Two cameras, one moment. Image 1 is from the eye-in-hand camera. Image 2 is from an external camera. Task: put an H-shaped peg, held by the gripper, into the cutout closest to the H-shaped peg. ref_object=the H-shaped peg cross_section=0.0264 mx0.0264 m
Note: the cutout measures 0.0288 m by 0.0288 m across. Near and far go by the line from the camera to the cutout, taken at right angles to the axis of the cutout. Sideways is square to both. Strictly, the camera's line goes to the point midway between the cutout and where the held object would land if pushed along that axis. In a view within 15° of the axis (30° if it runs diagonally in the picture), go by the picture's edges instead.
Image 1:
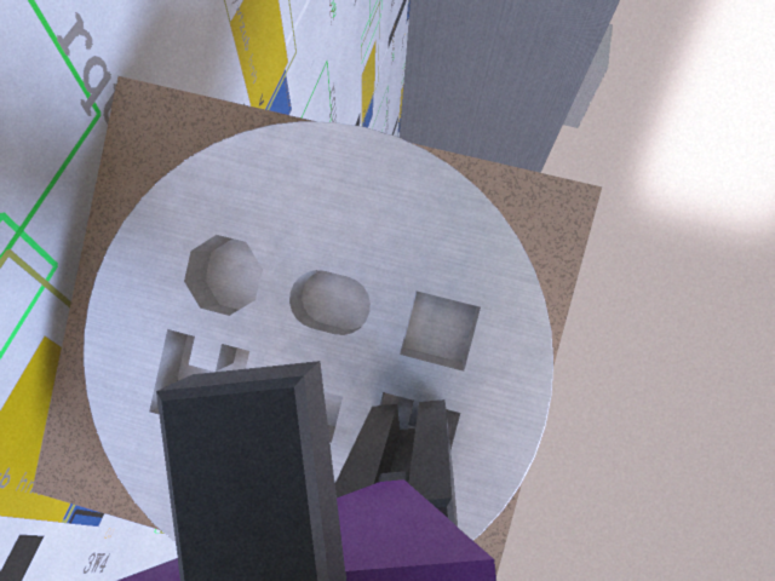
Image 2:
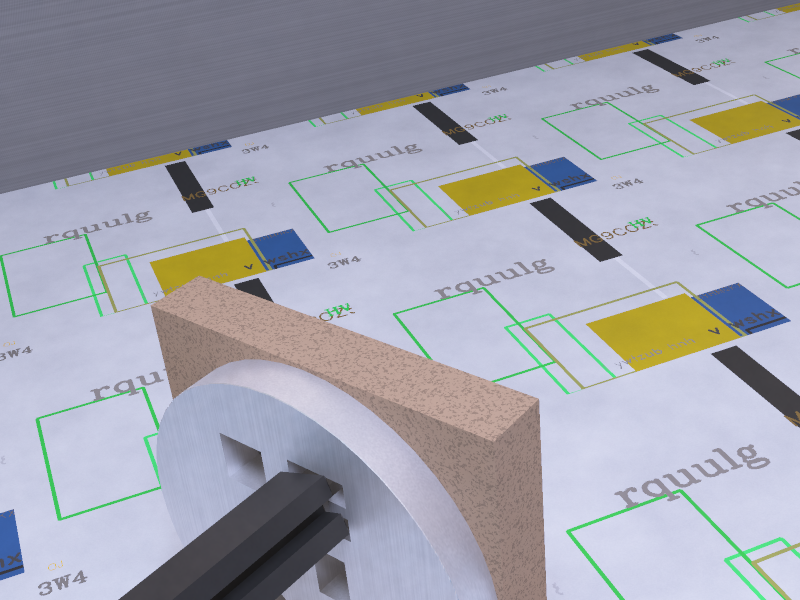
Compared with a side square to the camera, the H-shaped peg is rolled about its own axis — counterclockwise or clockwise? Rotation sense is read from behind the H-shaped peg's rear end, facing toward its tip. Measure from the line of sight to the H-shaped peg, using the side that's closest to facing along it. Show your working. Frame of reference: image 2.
Across its tip, its midline runs from (304, 474) to (328, 526)
Square to the camera, that would run from (297, 476) to (336, 524)
So it's rolled about 28° clockwise
Answer: Clockwise
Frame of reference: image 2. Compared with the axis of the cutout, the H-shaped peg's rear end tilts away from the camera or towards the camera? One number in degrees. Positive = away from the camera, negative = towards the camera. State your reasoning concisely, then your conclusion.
Tip at (316, 500)
50 mm back along its center line: (223, 578)
If it were straight, that would be at (225, 578)
The difference has a component of 0.5 px away from the camera
At about 1.21 px/mm, that's 0.5 / 1.21 = 0.4 mm
Its rear end leans asin(0.4 / 50) = 0° that way
Answer: 0
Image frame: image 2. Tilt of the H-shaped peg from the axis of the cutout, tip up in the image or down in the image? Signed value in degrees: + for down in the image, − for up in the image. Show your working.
Tip at (316, 500)
50 mm back along its center line: (223, 578)
If it were straight, that would be at (225, 578)
The difference has a component of 1.4 px up in the image
At about 2.77 px/mm, that's 1.4 / 2.77 = 0.5 mm
Its rear end leans asin(0.5 / 50) = 1° that way, so its tip points down in the image
Answer: 1
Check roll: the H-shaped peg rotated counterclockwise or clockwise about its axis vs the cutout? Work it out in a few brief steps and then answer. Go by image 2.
Across its tip, its midline runs from (304, 474) to (328, 526)
Matched to the cutout, that would run from (312, 476) to (320, 523)
So it's rolled about 21° counterclockwise
Answer: Counterclockwise
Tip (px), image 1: (412, 438)
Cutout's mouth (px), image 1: (411, 440)
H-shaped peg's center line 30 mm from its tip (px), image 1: (408, 468)
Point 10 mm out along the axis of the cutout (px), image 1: (410, 449)
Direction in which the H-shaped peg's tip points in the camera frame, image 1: [0.09, -0.03, 1.00]
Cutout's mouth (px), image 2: (318, 500)
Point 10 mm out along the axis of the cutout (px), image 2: (301, 515)
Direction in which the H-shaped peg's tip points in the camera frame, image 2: [0.63, -0.45, 0.63]
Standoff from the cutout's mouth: 0.4 mm
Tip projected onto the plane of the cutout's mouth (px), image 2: (317, 499)
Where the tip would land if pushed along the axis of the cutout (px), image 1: (412, 438)
